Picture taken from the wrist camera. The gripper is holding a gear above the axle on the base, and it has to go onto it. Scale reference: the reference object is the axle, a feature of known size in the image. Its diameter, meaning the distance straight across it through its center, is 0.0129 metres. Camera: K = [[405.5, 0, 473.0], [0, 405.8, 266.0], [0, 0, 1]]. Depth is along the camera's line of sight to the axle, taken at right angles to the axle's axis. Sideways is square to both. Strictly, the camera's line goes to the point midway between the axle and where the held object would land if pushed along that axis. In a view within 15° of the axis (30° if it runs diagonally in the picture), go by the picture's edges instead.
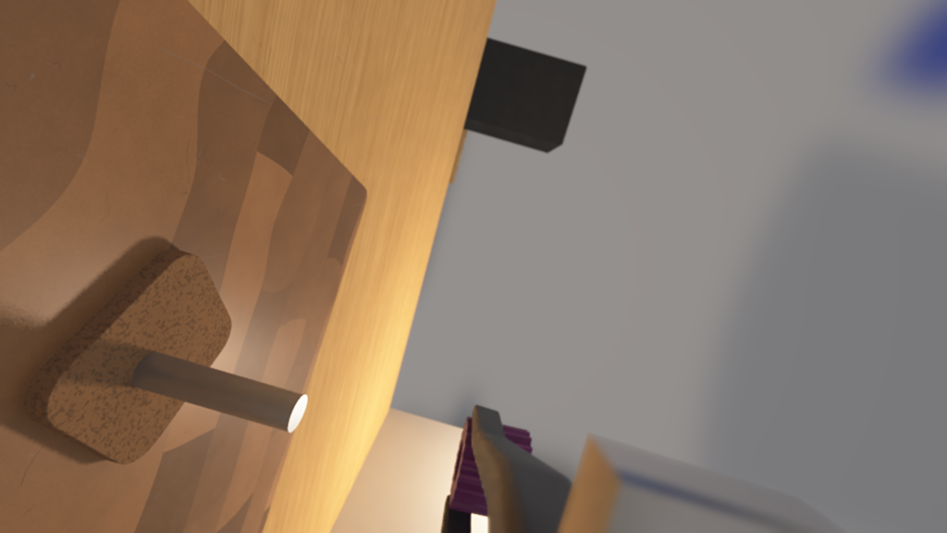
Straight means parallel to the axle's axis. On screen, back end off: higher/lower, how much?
Higher, 3°
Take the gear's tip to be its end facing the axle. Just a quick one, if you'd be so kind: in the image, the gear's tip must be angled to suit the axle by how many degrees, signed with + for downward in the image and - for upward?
-3°
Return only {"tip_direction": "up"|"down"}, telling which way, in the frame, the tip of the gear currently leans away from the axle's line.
{"tip_direction": "down"}
